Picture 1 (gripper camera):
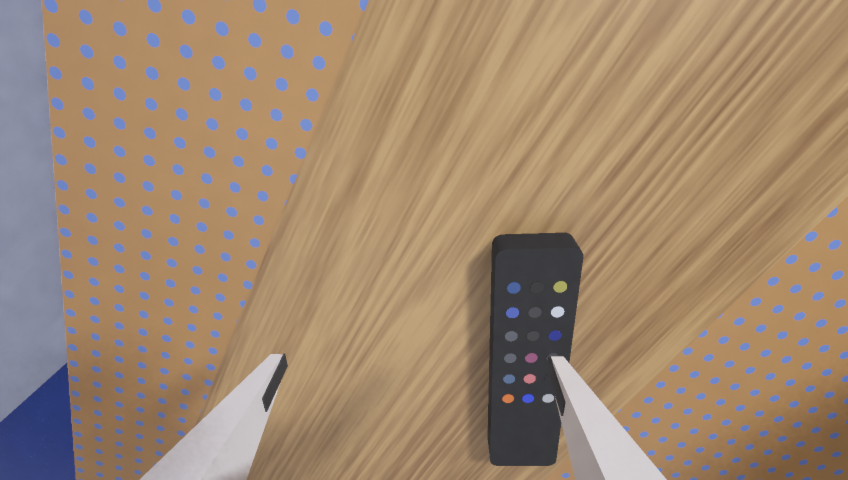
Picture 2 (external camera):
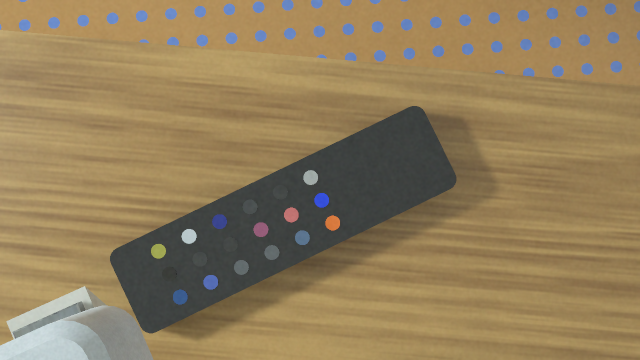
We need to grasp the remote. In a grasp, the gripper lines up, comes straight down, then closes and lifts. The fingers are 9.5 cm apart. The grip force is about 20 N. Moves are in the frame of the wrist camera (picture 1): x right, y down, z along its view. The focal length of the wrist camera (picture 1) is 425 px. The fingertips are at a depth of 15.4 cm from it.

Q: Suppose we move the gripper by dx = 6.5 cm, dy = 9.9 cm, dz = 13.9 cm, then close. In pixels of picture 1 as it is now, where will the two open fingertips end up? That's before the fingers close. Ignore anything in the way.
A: (444, 445) and (583, 447)

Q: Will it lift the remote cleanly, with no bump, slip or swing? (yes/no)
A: yes

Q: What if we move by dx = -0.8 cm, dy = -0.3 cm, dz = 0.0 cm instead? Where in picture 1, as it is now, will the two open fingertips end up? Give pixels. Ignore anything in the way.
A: (265, 350) and (525, 352)

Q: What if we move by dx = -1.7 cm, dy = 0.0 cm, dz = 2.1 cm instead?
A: (260, 345) and (490, 347)
